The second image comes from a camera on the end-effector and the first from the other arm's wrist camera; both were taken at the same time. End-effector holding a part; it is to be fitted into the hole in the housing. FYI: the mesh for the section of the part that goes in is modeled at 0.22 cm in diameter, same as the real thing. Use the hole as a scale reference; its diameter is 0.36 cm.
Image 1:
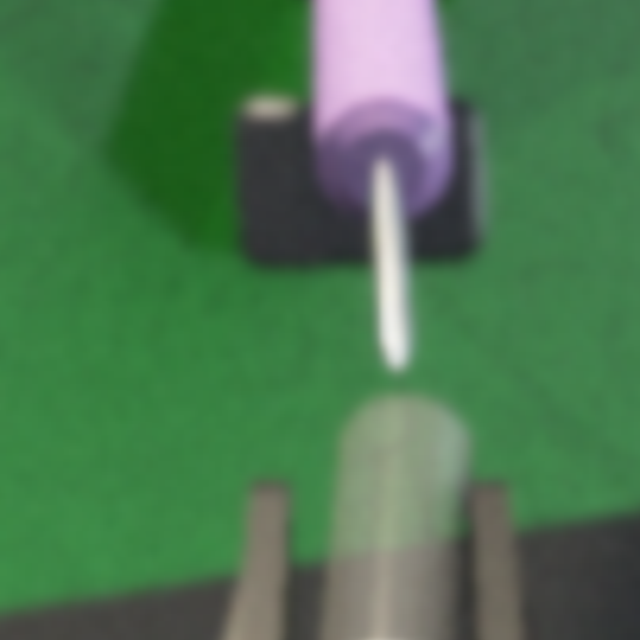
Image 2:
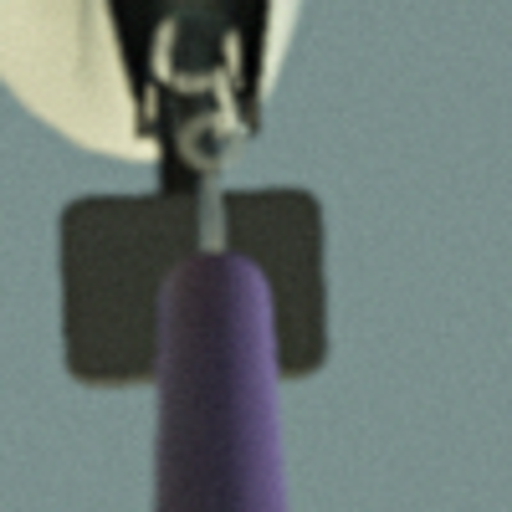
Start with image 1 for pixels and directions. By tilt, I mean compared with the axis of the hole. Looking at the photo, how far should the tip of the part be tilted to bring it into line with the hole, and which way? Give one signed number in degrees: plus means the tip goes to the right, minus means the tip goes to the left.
-3°

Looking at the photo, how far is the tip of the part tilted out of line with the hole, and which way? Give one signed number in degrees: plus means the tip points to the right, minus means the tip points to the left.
3°

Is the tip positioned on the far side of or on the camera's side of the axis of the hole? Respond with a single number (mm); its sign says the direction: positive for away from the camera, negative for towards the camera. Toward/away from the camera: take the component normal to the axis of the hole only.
+0.1

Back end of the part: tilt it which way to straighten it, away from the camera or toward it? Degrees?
Toward the camera, 8°

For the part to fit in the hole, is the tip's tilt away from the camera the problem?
No
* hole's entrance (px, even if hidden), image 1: (406, 444)
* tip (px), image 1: (396, 370)
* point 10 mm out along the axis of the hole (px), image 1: (411, 360)
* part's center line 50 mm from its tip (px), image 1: (380, 117)
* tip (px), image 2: (210, 174)
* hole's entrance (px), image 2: (213, 141)
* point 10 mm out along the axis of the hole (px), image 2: (220, 178)
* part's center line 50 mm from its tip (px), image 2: (215, 340)
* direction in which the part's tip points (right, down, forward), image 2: [0.01, -0.42, 0.91]
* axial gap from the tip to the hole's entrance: 8.8 mm
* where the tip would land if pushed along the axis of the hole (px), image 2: (204, 141)
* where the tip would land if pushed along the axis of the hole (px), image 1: (390, 445)

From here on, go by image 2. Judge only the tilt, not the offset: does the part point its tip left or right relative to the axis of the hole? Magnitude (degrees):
right, 3°

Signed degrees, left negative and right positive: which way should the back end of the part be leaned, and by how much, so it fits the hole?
+3°
